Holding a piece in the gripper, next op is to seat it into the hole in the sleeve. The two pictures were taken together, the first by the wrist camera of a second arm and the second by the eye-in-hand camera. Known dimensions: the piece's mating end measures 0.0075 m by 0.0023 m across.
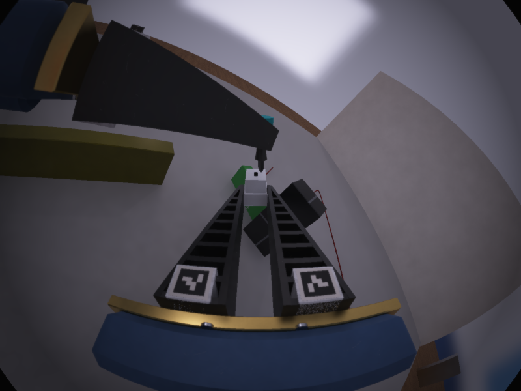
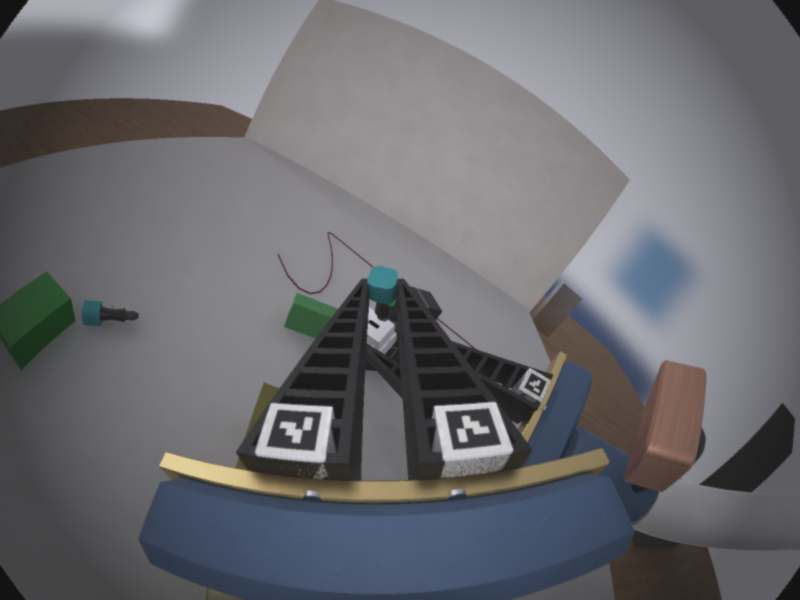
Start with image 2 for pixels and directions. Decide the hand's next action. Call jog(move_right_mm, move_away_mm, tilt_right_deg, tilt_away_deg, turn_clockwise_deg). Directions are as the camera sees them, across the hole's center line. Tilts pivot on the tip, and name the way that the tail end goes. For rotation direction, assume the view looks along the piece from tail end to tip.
jog(-5.9, 0.0, 0, 0, 24)
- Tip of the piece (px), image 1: [260, 171]
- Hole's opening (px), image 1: [255, 174]
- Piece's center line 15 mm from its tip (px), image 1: [261, 153]
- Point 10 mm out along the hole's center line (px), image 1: [256, 163]
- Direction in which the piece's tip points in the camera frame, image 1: [-0.03, 0.85, 0.52]
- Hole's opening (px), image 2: [373, 324]
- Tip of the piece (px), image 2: [382, 320]
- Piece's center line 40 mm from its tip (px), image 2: [382, 281]
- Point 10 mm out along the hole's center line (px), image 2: [373, 316]
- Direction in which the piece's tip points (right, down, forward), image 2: [-0.05, 0.57, 0.82]
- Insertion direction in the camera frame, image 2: [-0.05, 0.57, 0.82]
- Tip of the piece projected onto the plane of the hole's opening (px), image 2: [382, 323]
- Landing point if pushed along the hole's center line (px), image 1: [260, 176]
